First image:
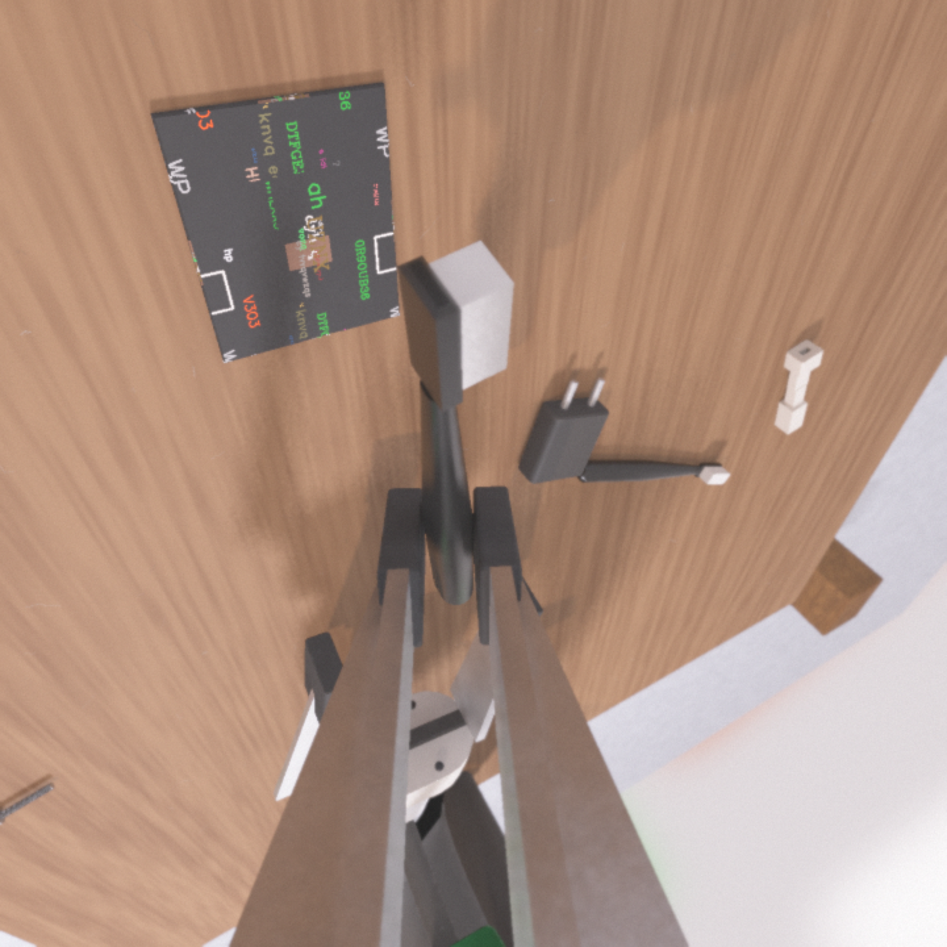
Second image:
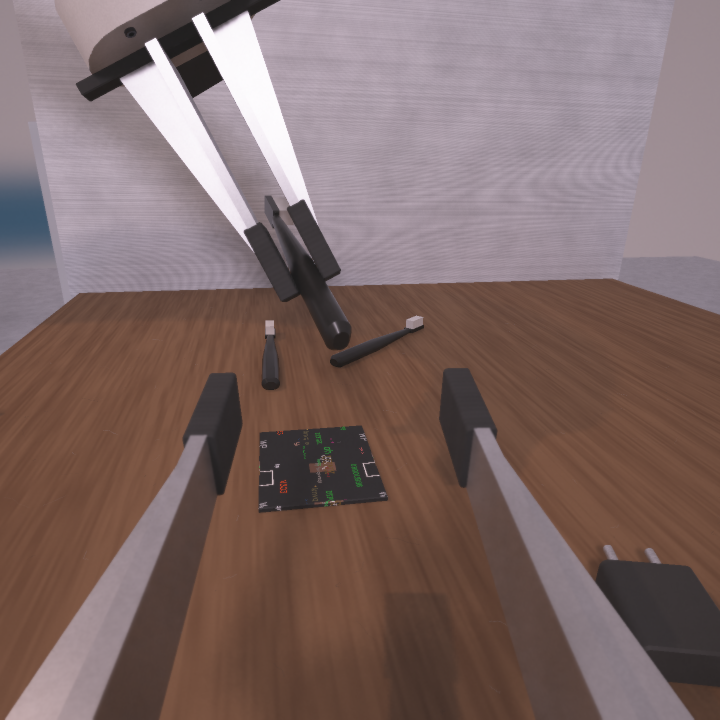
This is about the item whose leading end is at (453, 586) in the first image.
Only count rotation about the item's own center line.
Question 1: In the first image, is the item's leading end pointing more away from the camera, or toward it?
away

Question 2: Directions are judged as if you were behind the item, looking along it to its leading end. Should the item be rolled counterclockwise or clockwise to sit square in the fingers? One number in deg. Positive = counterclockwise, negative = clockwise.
-29
